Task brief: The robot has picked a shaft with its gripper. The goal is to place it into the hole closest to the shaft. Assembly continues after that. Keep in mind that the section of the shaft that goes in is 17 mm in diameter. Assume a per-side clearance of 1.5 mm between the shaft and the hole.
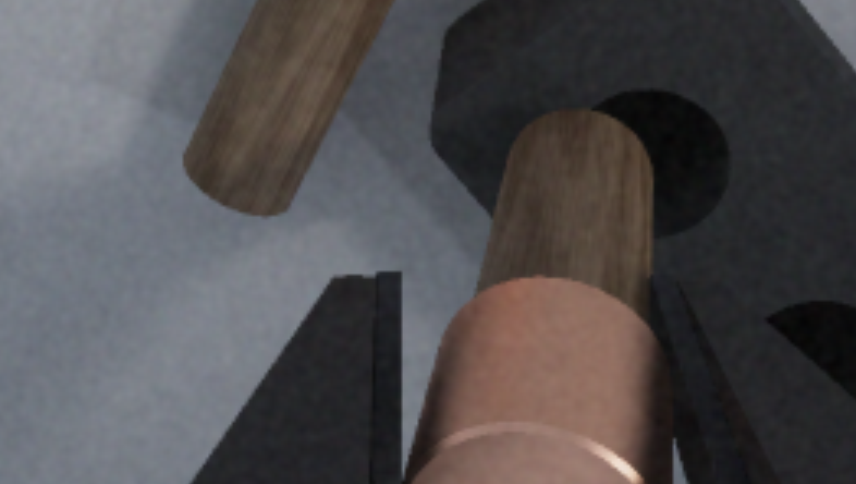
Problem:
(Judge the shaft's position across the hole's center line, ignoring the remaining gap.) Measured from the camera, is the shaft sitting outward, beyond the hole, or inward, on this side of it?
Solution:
Inward
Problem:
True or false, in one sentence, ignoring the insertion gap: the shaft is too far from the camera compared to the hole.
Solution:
False, it is not too far from the camera.
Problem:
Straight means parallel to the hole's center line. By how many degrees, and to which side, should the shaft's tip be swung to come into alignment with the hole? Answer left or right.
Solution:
5 degrees, left
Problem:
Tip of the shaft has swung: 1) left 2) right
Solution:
2
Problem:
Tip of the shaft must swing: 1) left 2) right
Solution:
1
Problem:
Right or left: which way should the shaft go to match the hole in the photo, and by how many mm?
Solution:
Right, 8 mm
